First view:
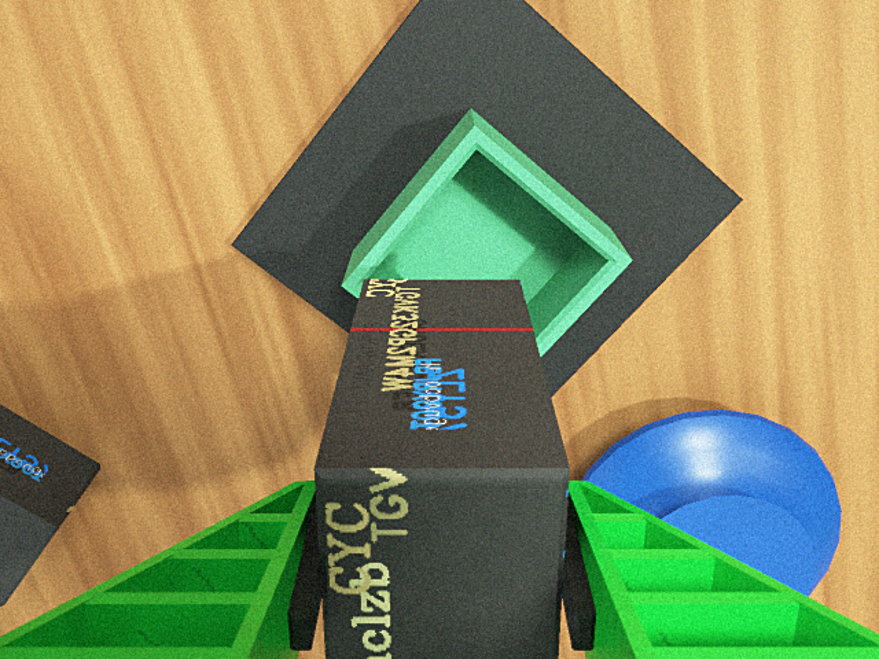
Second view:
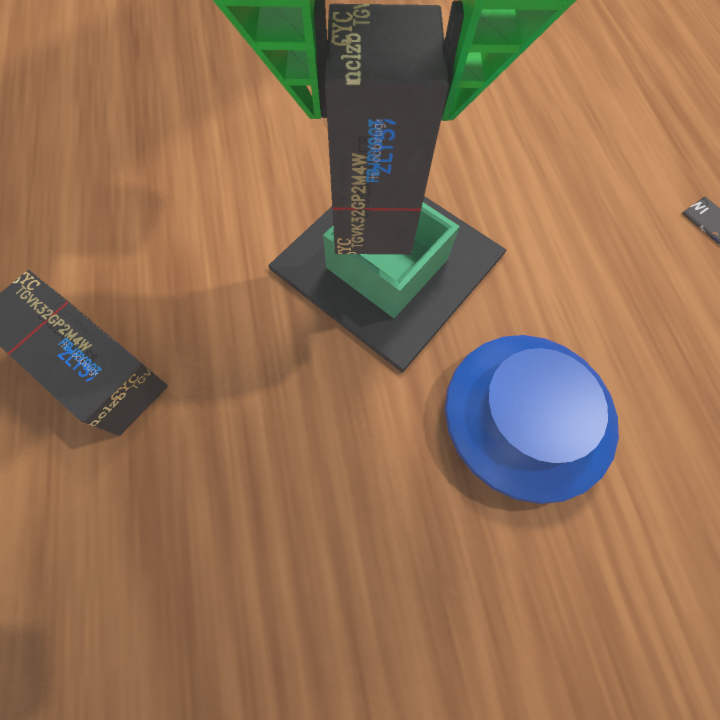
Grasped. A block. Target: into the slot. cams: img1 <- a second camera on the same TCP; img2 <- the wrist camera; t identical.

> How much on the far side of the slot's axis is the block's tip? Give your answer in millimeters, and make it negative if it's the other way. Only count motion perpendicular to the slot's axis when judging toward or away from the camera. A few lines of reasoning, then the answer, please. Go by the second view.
The second view: tip at (372, 224), slot at (391, 230)
The first view: tip at (441, 349), slot at (486, 273)
Let g be the gap along the axis, d the offset away from the second view's camera, and s the offset to the right in the second view
s ≈ -7.0 mm
In the second view it looks 1.3 mm out along the axis: 0.61 g + 0.79 d + 0.03 s = 1.3
In the first view it looks 11.5 mm out along the axis: 0.31 g - 0.92 d + 0.25 s = 11.5
Solving: g = 14.7 mm, d = -9.4 mm
Final answer: -9.4
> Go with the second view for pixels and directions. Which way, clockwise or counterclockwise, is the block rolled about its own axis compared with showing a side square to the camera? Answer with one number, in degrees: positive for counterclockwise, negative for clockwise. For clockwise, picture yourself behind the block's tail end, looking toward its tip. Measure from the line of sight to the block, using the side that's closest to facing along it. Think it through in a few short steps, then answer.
Across its tip, its midline runs from (338, 223) to (407, 224)
Square to the camera, that would run from (338, 222) to (407, 226)
So it's rolled about 4° counterclockwise
Final answer: 4
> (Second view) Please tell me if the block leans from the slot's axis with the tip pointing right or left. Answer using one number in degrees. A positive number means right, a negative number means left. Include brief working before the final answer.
Tip at (372, 224)
50 mm back along its center line: (382, 88)
If it were straight, that would be at (382, 88)
The difference has a component of 0.0 px right
At about 4.24 px/mm, that's 0.0 / 4.24 = 0.0 mm
Its tail end leans asin(0.0 / 50) = 0° that way
Final answer: 0
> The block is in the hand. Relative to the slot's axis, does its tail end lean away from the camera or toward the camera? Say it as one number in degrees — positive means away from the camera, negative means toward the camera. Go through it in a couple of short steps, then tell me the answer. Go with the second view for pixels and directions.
If it were straight, the block would be seen about 38° from end-on
It's seen about 38° from end-on
Its tail end leans 38 - 38 = 0°
Final answer: 0
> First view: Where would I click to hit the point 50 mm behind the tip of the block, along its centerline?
(441, 517)
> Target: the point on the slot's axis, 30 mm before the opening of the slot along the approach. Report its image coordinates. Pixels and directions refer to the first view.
(495, 335)
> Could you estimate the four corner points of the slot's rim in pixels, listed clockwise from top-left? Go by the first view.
(476, 150), (609, 262), (494, 384), (363, 283)
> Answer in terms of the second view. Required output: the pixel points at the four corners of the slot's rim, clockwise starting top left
(333, 234), (385, 184), (449, 226), (398, 280)
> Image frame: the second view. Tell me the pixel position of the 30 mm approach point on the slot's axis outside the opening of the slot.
(399, 171)
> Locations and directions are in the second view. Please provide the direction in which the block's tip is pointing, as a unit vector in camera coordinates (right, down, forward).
[-0.01, 0.37, 0.93]
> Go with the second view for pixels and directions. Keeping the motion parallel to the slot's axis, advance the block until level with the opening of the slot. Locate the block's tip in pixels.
(370, 249)
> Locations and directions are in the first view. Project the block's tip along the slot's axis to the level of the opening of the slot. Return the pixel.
(441, 318)
